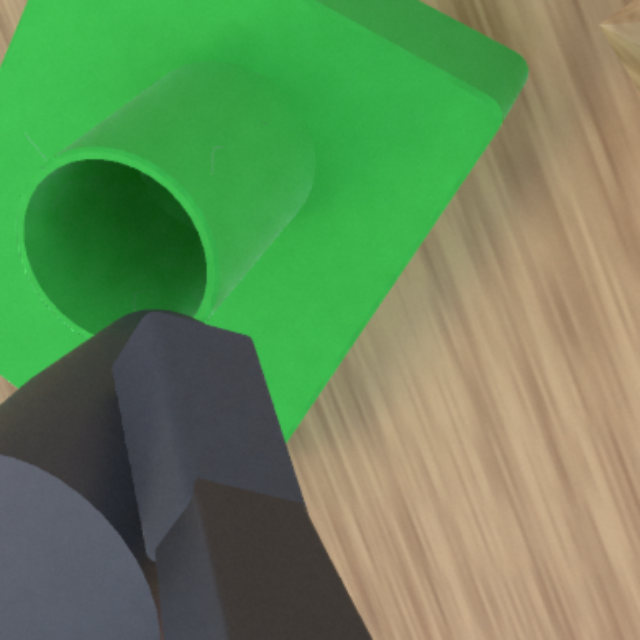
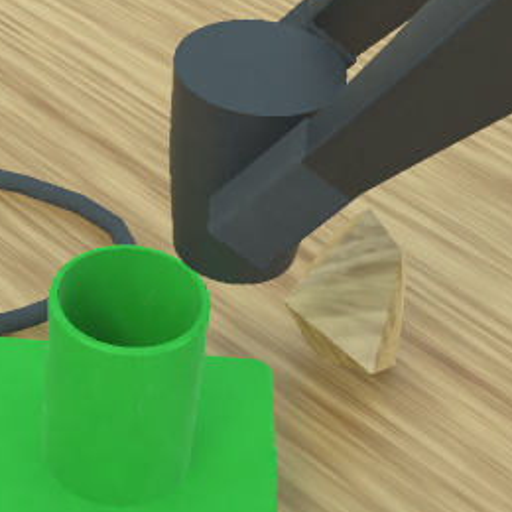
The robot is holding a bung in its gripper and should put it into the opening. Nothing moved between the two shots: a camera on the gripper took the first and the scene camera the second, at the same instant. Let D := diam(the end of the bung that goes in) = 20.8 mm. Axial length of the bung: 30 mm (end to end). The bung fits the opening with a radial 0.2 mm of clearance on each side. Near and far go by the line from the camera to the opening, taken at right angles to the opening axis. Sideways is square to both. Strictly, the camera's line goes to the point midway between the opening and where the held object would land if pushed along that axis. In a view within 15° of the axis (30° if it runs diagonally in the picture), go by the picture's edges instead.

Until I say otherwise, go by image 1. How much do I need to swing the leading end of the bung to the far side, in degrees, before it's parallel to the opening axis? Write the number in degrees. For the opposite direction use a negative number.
0
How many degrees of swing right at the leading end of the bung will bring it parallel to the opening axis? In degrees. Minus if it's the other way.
0
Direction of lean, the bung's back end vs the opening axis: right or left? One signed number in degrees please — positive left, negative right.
0
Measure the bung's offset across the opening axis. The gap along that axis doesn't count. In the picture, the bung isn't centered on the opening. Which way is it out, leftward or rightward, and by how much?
Rightward, 13.6 mm
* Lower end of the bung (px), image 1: (175, 393)
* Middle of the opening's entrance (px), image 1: (111, 253)
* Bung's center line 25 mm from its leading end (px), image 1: (52, 548)
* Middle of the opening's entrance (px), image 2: (129, 296)
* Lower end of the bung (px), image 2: (234, 243)
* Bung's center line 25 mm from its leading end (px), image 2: (255, 96)
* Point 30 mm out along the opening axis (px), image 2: (145, 129)
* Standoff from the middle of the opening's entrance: 12.3 mm
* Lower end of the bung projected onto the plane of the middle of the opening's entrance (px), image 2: (225, 307)
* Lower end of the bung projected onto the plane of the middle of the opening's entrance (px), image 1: (222, 334)
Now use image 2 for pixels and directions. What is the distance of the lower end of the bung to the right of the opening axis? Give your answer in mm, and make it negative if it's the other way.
13.8
